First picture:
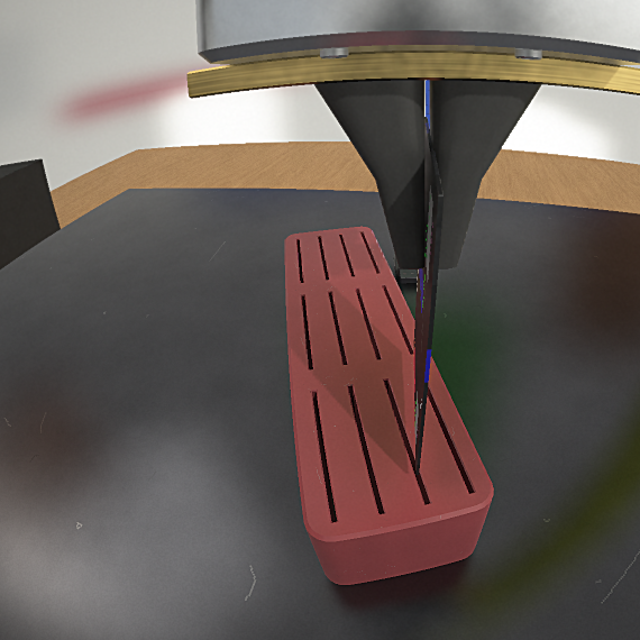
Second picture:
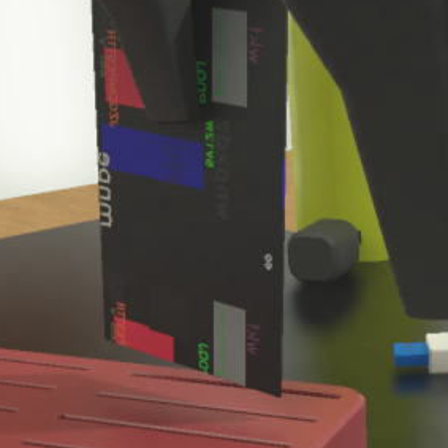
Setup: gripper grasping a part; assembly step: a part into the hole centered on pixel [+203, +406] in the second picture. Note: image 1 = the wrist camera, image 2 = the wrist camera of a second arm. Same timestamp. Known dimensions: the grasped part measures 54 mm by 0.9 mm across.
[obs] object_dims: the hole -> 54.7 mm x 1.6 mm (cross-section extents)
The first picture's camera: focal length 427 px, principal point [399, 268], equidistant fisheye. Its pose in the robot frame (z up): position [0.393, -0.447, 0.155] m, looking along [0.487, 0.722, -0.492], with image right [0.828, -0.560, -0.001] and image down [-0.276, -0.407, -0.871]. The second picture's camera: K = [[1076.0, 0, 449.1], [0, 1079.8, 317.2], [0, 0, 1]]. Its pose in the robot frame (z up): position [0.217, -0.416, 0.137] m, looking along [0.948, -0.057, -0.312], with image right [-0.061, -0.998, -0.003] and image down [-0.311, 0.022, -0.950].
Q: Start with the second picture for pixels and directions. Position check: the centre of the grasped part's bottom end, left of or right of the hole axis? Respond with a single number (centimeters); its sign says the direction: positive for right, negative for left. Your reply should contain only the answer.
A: -0.25
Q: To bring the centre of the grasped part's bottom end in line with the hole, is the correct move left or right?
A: Right
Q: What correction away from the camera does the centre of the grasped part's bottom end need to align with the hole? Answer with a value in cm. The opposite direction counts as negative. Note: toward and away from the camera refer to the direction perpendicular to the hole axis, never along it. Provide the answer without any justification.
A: -0.80
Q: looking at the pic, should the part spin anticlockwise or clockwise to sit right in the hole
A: anticlockwise
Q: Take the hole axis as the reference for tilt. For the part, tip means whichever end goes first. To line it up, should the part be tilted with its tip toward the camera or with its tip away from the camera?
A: Tilt it 2° with its tip toward the camera.
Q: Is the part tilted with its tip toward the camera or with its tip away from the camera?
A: It's tilted 2° with its tip away from the camera.
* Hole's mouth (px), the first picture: [404, 434]
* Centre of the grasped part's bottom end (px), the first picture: [415, 404]
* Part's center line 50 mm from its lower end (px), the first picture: [424, 282]
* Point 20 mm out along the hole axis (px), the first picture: [404, 393]
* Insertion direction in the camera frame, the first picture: [0.00, 0.87, 0.49]
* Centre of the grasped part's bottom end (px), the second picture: [189, 367]
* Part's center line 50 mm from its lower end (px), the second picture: [185, 150]
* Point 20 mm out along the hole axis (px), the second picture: [196, 322]
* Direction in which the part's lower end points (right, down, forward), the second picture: [-0.07, 0.94, 0.33]
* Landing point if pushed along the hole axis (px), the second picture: [191, 394]
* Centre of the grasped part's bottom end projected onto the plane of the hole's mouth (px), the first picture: [415, 417]
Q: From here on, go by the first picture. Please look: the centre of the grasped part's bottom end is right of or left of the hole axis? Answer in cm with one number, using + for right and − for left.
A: 0.36
